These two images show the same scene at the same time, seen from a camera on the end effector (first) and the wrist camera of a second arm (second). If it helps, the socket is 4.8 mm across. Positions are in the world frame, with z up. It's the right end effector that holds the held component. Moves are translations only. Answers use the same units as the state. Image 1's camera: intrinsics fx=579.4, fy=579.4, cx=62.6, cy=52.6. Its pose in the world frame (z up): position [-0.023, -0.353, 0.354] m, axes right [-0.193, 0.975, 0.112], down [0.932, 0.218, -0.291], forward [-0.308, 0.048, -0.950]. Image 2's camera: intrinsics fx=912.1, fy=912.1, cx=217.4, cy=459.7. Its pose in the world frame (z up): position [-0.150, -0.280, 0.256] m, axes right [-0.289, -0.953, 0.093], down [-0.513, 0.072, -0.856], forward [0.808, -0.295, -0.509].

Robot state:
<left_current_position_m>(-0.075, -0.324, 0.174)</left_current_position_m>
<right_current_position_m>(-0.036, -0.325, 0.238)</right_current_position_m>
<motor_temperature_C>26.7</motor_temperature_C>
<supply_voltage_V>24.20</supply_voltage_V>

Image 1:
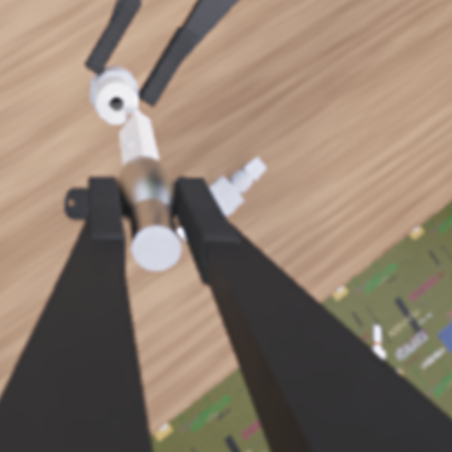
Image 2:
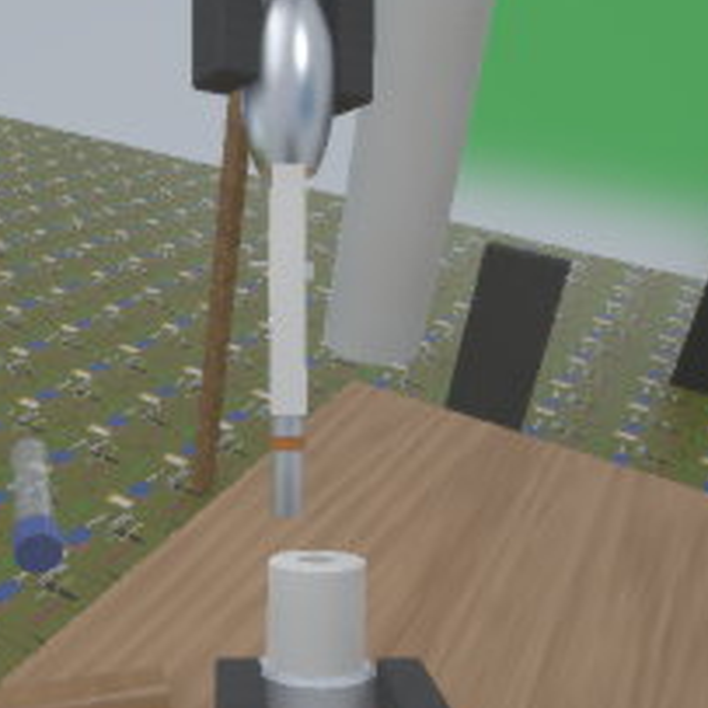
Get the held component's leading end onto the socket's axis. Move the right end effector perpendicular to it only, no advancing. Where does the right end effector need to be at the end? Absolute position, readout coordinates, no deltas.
(-0.036, -0.329, 0.238)
